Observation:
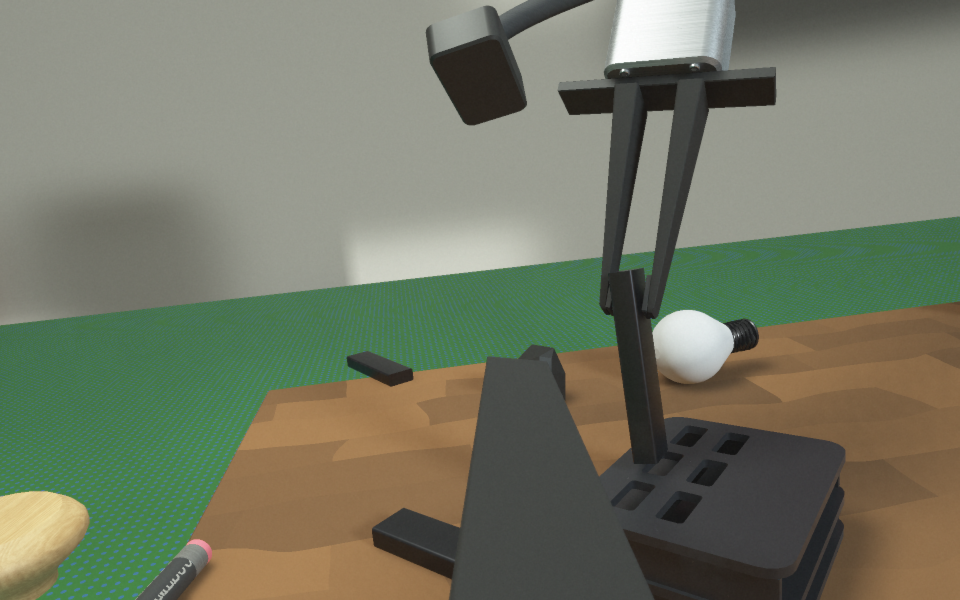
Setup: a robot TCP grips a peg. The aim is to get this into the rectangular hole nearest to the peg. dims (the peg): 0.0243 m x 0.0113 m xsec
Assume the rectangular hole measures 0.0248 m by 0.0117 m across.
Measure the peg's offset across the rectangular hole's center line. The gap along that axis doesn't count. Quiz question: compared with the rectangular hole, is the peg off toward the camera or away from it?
Toward it

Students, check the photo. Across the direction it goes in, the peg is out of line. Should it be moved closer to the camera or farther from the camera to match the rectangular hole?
Farther

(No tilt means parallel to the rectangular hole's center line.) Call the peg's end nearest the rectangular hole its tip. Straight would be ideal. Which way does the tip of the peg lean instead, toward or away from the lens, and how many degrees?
Toward the lens, 9°

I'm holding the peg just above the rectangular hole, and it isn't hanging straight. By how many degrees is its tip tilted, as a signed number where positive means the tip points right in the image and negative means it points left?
5°

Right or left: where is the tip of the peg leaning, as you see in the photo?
right

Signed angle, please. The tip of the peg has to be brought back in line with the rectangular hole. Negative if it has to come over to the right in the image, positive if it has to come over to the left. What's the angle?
5°

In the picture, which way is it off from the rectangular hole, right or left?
left

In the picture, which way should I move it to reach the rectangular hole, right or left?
right

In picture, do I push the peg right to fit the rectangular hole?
Yes
